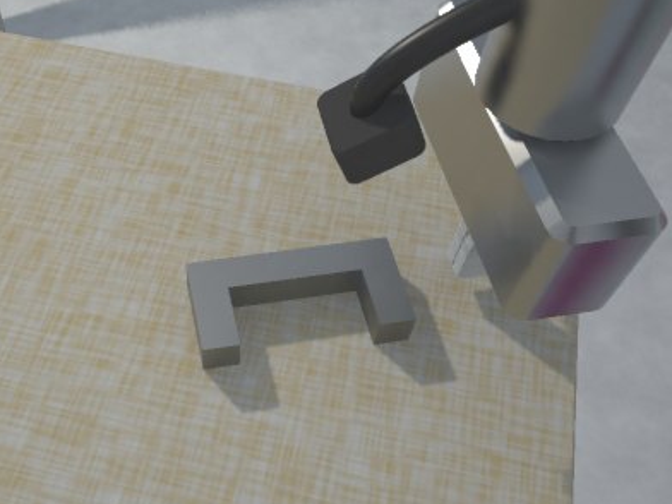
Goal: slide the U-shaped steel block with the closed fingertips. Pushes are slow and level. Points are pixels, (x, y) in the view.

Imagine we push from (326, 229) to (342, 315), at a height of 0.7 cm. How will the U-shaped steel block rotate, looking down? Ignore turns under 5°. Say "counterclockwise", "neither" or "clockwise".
clockwise
